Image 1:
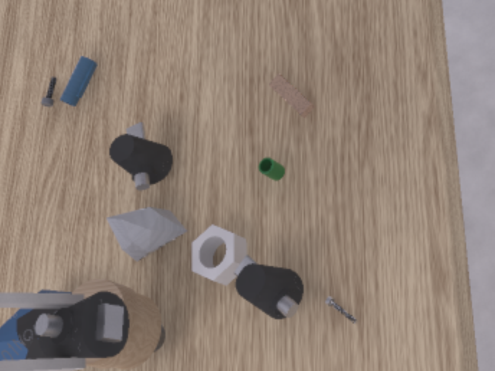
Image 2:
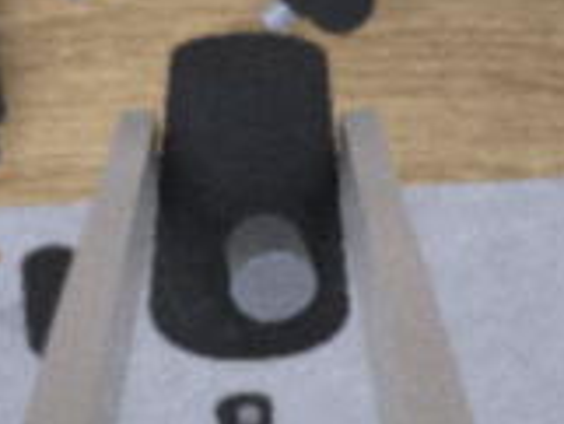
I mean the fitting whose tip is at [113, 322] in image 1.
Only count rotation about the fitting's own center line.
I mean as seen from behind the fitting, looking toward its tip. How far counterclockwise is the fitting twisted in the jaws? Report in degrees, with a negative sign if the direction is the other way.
+8

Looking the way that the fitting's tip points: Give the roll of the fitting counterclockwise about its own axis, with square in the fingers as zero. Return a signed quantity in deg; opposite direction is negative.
+8

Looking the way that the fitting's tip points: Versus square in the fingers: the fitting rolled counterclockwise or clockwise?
counterclockwise

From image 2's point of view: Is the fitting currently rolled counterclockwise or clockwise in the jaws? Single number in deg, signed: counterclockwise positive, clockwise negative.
+8
